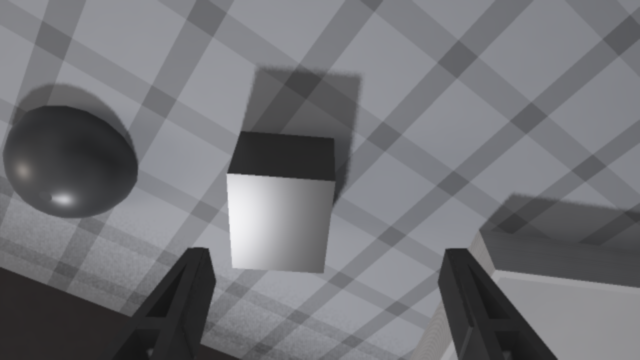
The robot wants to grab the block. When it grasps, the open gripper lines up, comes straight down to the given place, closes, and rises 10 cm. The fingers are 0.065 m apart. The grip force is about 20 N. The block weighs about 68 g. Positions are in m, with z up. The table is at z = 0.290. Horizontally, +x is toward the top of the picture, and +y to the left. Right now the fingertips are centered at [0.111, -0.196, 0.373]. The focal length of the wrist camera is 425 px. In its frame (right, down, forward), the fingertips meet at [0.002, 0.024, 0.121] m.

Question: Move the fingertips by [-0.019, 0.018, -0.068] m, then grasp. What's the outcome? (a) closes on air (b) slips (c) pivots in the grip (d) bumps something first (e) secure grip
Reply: e
